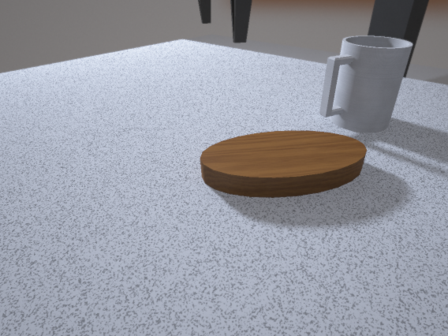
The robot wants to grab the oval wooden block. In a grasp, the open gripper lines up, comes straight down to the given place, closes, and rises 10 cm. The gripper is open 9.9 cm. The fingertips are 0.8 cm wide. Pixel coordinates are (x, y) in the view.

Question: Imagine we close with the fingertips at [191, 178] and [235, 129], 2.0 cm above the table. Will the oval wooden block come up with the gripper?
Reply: No
